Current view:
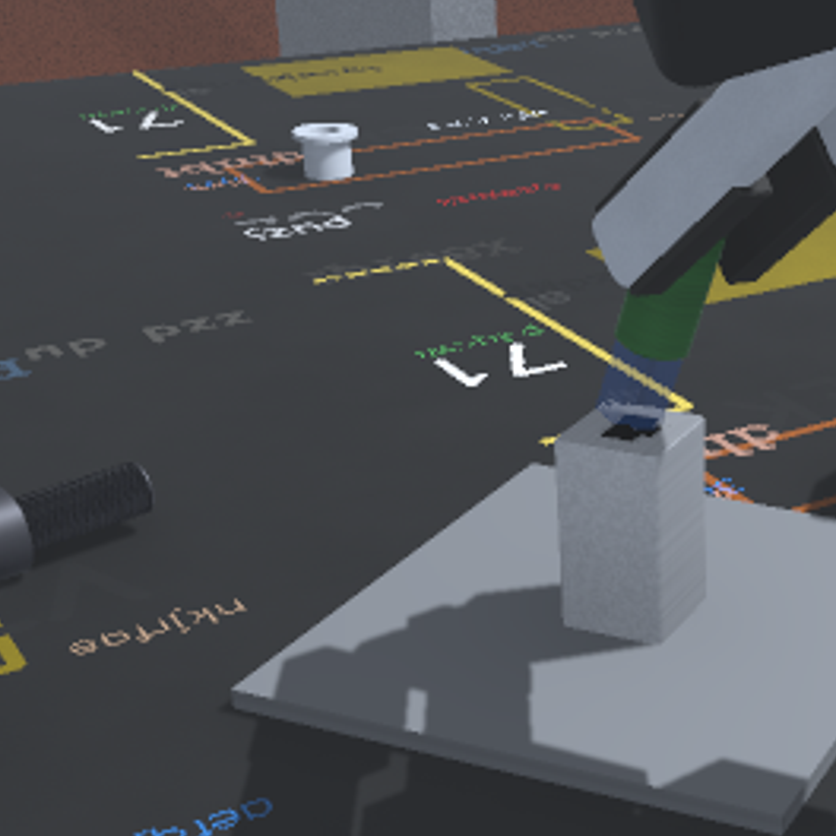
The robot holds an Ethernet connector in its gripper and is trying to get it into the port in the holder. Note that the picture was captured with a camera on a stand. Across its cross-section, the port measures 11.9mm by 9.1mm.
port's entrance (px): (630, 427)
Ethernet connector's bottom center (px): (628, 416)
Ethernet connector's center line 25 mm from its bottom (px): (665, 298)
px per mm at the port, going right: 5.3
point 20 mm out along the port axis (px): (627, 329)
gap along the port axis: 2 mm
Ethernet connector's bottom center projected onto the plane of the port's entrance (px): (628, 425)
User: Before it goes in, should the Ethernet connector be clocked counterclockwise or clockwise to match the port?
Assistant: counterclockwise
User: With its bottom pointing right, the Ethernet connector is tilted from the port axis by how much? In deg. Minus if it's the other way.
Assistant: -17.4
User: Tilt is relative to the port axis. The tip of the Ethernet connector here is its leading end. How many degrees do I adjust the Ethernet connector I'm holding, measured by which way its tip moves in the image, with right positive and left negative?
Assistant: 17.4°
